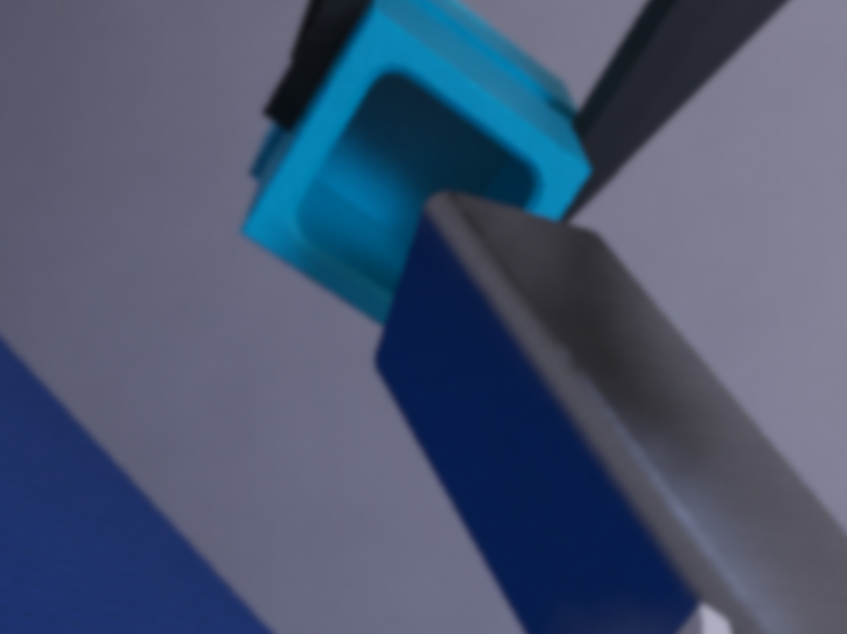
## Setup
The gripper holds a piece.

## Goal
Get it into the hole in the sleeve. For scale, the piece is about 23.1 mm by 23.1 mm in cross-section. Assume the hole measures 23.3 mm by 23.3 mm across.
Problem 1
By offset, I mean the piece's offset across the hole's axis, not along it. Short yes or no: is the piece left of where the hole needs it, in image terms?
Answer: No
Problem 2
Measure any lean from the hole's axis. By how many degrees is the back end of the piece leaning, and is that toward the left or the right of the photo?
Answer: 15°, toward the right.
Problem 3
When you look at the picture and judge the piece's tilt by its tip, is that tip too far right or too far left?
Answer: The tip is too far left.
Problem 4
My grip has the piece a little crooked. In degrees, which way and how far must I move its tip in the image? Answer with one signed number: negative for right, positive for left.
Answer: -15°
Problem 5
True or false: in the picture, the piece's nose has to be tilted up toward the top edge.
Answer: False
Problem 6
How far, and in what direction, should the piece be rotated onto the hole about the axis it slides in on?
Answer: 15 degrees clockwise
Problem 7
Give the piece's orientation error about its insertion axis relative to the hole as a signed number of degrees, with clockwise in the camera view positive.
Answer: -15°
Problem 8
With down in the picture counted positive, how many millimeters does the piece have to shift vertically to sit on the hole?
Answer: -6.2 mm
